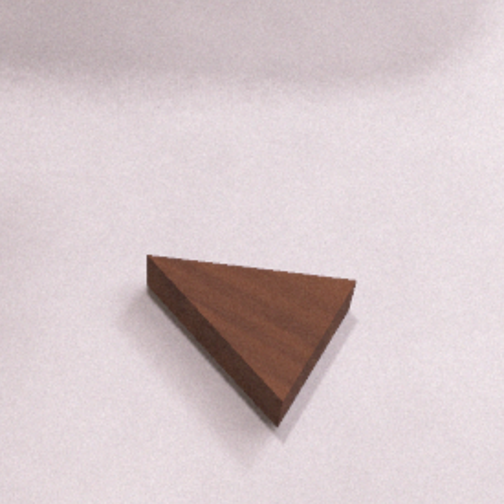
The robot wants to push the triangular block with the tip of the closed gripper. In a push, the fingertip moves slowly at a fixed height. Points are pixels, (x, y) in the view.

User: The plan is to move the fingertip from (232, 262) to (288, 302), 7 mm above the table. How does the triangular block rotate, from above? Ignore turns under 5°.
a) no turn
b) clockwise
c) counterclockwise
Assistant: b
